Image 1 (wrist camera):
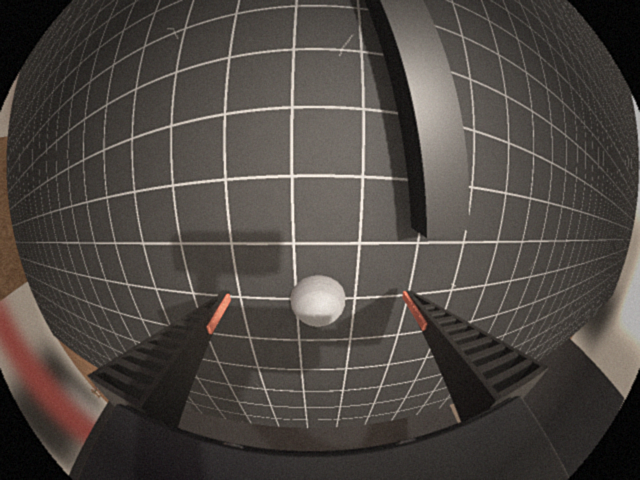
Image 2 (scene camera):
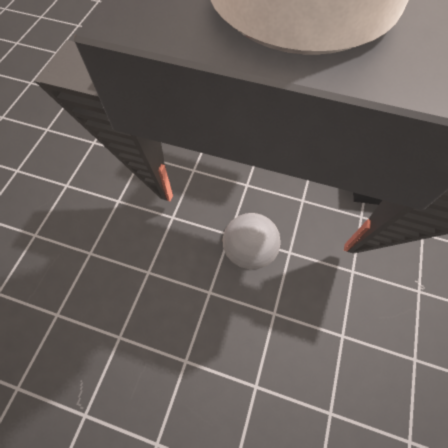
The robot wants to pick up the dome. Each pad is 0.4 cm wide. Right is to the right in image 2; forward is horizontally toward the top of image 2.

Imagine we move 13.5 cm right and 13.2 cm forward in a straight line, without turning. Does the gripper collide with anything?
Yes
